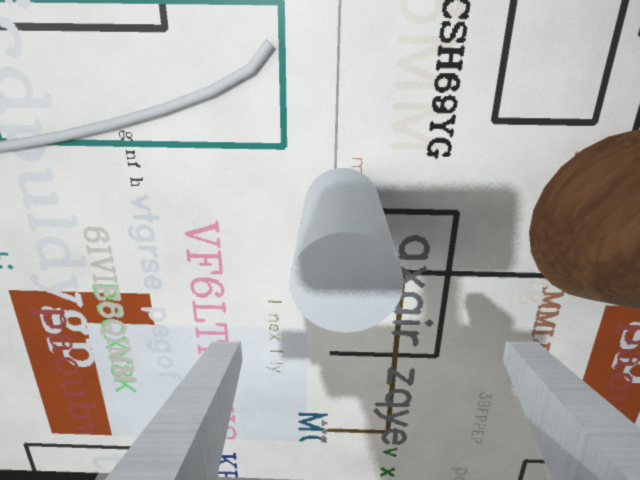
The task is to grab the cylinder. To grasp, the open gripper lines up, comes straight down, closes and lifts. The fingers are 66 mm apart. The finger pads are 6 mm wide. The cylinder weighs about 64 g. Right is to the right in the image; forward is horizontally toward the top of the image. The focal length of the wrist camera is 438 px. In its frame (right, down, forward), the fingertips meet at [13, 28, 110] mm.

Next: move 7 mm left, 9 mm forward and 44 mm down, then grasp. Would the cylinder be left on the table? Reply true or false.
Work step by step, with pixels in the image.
Open fingertips: [243, 246] and [440, 245]
Their height above the table: 59 mm
Way in: clear.
The fingers overlap it by 17 mm from their tips.
Width at the pads: 34 mm
Once gripped, the pads press on it head-on.
Weight: about 64 g
Center of mass: [343, 236], 5 mm horizontally from the middle of where it's gripped
The pads can hold that.
Answer: false

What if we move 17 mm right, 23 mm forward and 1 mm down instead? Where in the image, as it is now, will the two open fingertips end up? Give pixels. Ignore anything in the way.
[305, 269] and [592, 268]

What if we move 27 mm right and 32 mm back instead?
[343, 444] and [582, 446]
